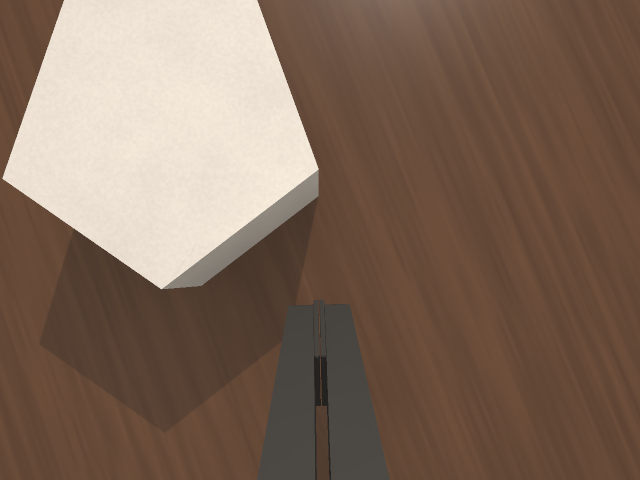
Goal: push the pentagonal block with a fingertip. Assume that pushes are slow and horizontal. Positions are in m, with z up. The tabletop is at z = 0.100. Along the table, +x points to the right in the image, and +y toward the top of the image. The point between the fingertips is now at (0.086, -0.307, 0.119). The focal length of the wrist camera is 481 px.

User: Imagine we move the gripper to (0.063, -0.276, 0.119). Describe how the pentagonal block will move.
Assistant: It slides along with almost no turn.

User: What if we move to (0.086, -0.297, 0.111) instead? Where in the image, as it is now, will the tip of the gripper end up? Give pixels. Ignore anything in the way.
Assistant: (319, 279)

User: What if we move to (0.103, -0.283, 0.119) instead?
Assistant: (397, 215)
